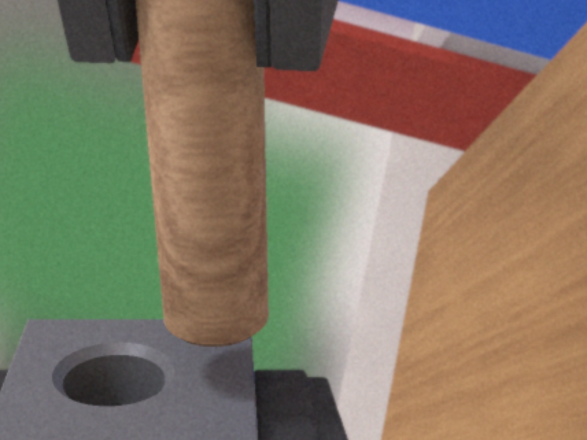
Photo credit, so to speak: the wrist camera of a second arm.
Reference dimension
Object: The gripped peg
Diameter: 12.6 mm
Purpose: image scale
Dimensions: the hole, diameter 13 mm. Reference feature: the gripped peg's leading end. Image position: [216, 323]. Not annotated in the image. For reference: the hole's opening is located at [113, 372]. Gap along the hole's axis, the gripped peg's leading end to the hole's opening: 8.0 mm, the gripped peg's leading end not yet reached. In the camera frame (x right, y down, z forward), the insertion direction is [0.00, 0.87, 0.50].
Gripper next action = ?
Tilt the gripped peg's tail end 3° right and 2° away from the camera, pivoting on its tip. Move the gripped peg 13 mm left and 3 mm away from the camera. Then guide it straight in.
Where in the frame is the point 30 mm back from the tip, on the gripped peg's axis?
[203, 74]
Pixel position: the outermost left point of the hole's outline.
[61, 374]
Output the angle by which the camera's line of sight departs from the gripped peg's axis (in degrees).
59°
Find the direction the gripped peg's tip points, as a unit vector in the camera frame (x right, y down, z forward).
[0.04, 0.84, 0.53]
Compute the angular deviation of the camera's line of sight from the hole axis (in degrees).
59°
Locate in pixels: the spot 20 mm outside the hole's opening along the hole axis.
[103, 225]
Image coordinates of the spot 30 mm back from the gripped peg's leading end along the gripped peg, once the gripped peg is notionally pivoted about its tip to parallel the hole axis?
[215, 71]
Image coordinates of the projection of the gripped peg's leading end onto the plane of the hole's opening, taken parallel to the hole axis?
[216, 380]
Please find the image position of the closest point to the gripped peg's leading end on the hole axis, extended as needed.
[109, 316]
